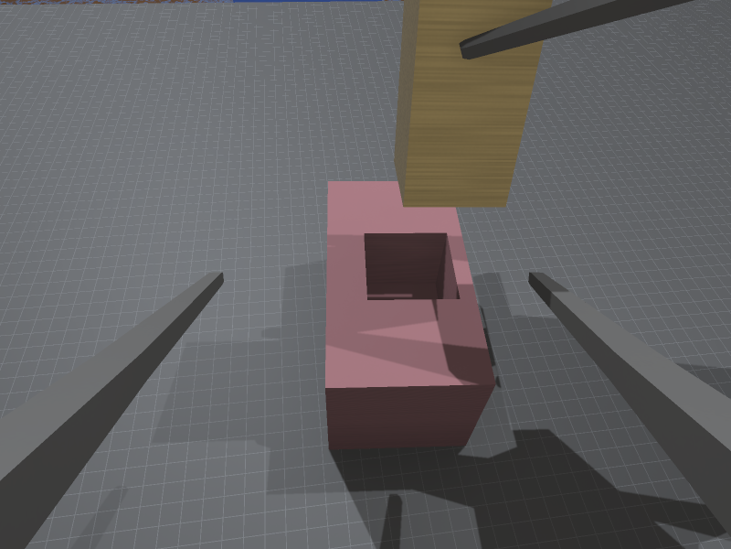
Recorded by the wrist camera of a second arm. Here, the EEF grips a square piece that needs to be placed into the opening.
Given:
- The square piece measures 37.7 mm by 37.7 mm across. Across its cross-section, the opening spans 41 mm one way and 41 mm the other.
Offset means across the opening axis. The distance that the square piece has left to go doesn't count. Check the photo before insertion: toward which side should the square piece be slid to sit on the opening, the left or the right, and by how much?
The left, 9.1 mm

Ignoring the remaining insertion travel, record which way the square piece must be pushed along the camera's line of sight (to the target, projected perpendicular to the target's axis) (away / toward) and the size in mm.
Toward, 2.5 mm

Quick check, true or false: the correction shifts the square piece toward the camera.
True

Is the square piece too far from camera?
Yes

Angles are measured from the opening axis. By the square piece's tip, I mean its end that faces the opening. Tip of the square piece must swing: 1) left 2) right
1

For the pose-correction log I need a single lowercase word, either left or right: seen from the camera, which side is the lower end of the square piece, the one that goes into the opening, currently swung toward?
right

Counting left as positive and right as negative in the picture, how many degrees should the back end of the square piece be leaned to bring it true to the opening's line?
-3°

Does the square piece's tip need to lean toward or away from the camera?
It needs to lean away from the camera.

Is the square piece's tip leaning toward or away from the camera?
It's leaning toward the camera.

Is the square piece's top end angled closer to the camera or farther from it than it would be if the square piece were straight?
It's angled farther from the camera.
